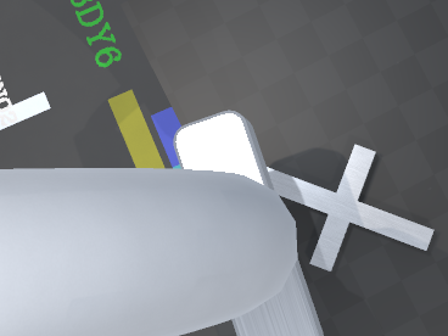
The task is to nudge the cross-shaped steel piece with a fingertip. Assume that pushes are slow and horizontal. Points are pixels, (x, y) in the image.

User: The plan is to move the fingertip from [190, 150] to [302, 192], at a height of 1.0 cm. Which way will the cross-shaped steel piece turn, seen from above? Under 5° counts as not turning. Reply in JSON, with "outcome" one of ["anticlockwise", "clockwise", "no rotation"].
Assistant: {"outcome": "no rotation"}
